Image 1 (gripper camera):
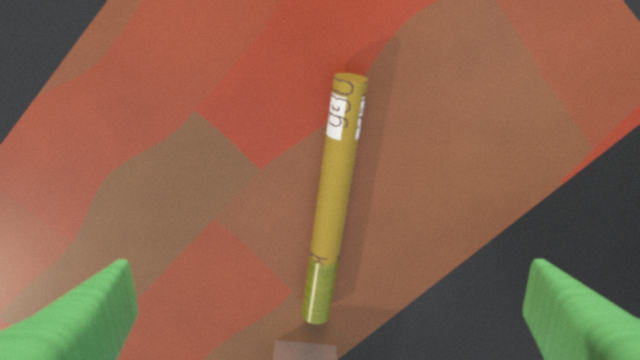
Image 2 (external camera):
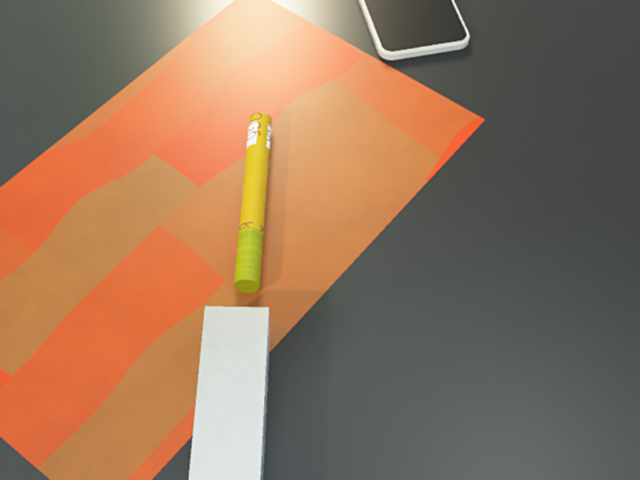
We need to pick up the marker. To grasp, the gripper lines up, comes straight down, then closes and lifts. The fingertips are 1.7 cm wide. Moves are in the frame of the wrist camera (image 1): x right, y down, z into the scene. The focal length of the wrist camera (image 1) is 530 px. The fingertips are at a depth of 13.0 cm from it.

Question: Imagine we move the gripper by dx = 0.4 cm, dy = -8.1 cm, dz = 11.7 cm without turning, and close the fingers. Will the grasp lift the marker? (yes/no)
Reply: no
